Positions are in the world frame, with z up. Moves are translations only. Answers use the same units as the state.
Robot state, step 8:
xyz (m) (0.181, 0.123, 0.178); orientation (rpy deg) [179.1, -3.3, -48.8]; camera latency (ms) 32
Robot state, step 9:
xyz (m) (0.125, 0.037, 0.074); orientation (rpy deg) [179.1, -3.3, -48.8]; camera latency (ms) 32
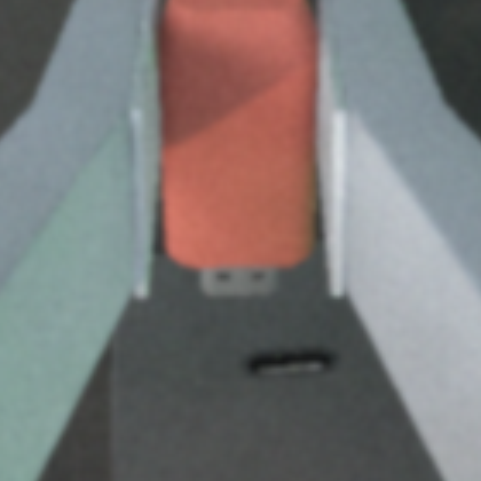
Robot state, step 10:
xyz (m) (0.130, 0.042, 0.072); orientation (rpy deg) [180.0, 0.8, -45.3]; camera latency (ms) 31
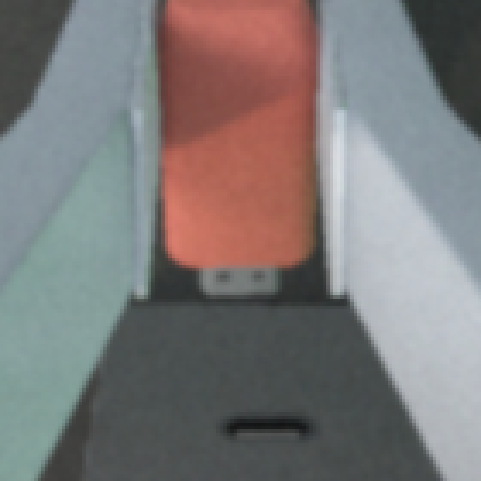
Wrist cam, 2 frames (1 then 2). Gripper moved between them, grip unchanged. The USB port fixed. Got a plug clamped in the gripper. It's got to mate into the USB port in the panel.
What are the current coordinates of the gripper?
(0.130, 0.042, 0.072)
